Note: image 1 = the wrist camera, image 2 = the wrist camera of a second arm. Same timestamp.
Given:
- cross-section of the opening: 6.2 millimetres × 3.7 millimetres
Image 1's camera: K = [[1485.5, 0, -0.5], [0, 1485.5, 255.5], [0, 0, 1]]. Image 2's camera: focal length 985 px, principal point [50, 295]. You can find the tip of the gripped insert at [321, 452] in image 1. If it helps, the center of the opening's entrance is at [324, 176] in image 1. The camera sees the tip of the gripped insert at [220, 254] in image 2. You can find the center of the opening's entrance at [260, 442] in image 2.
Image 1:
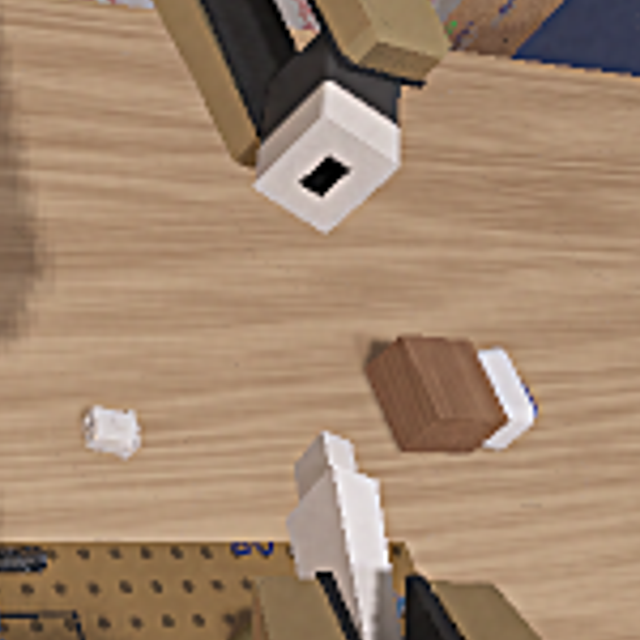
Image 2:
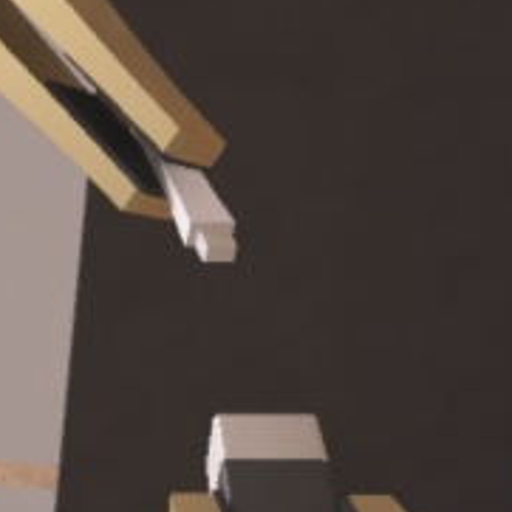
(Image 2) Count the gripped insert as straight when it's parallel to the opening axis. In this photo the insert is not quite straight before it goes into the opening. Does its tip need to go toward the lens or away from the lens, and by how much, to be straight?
Away from the lens, 3.3°
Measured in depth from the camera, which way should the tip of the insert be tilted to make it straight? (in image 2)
Away from the camera
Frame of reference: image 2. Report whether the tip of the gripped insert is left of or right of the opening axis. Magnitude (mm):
1 mm left
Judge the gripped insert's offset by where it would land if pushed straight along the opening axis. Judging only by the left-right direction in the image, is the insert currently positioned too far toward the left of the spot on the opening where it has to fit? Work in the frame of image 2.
Yes
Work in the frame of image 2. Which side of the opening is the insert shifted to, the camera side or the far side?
The far side, 2 mm.
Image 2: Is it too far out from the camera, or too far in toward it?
Too far out from the camera, 2 mm.
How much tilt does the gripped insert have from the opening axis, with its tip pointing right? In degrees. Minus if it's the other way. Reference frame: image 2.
10.6
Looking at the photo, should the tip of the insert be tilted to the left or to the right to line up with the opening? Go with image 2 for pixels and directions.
To the left.
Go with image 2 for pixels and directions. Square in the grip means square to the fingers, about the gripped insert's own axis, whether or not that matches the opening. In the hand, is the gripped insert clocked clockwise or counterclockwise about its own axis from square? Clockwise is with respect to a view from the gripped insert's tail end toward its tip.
clockwise
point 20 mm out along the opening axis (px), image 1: [316, 276]
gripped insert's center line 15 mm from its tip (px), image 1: [341, 557]
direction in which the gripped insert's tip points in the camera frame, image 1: [0.04, -0.59, 0.81]
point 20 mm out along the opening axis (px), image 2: [243, 348]
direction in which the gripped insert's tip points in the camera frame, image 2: [0.15, 0.58, -0.80]
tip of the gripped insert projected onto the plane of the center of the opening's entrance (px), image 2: [255, 452]
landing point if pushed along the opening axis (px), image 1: [341, 183]
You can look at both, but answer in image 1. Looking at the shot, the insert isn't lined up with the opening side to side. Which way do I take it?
Left
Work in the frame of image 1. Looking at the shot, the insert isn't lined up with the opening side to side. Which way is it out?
Right
